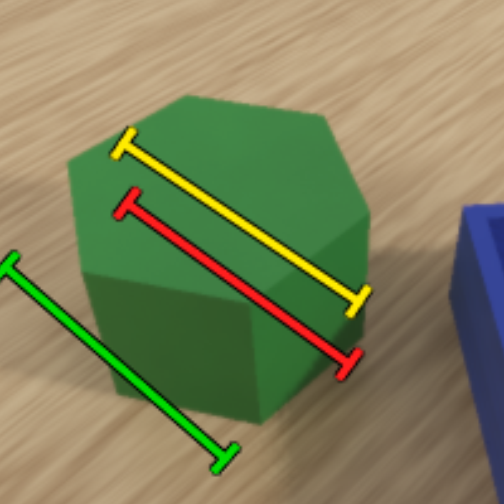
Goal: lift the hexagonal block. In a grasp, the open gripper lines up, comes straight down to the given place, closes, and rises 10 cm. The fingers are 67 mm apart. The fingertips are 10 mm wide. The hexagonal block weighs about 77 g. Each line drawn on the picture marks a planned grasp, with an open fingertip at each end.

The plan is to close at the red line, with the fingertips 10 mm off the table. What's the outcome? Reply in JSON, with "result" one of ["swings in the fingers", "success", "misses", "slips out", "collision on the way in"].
{"result": "success"}
